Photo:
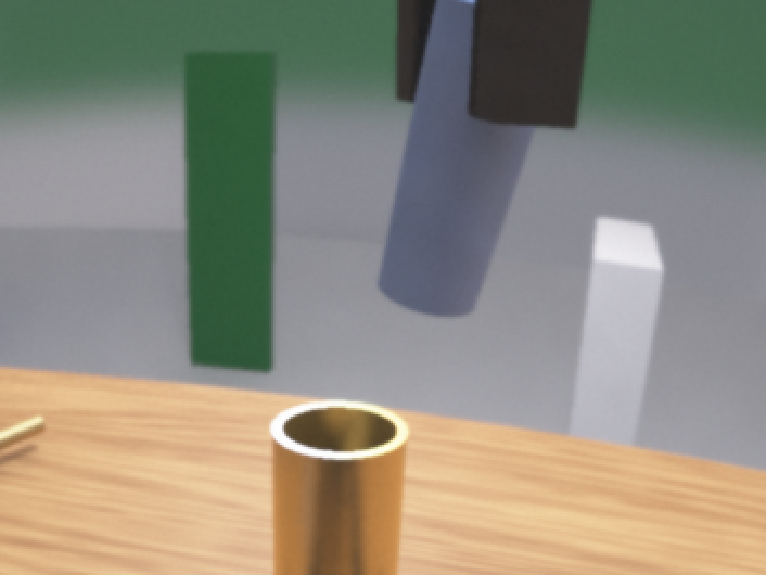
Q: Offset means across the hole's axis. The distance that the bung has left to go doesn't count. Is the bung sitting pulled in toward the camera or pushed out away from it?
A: Pushed out away from the camera, 11.5 mm.
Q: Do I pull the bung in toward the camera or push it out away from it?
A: Pull it in toward the camera, 11.5 mm.
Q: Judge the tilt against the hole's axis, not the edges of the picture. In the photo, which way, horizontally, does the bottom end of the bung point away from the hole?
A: Left
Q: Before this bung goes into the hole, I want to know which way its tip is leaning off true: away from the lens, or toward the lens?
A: Away from the lens
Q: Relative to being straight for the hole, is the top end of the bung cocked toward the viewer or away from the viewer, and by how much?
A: Toward the viewer, 10°
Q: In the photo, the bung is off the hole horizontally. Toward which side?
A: The right side
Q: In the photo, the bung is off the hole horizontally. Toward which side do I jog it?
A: The left side
